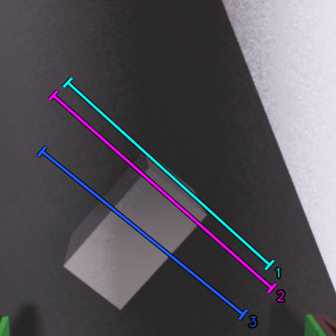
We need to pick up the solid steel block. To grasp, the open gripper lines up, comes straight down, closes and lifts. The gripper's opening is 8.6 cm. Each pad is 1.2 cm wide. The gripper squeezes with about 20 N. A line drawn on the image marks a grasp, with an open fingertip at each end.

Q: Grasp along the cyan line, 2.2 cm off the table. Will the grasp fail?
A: No.
